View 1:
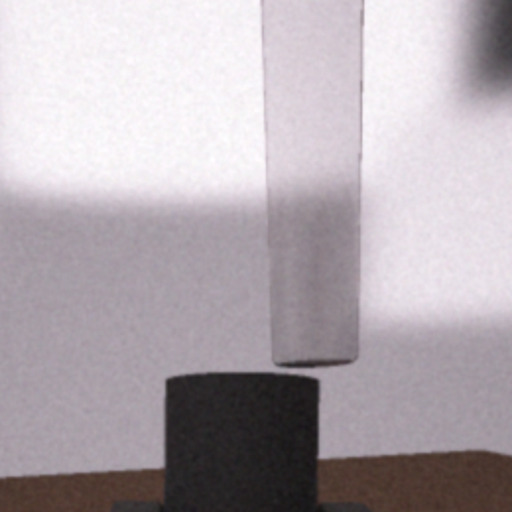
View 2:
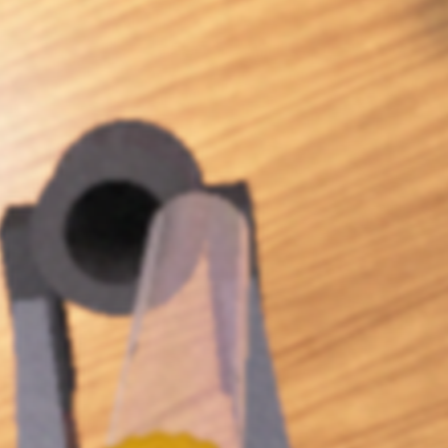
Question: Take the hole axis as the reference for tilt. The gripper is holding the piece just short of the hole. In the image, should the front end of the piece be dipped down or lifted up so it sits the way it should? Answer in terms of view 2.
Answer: down
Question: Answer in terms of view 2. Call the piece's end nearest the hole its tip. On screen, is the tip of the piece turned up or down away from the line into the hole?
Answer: up
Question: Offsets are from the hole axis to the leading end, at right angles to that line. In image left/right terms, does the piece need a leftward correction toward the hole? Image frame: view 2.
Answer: Yes
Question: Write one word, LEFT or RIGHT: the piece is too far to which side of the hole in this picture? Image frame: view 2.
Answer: RIGHT
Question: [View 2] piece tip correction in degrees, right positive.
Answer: -4
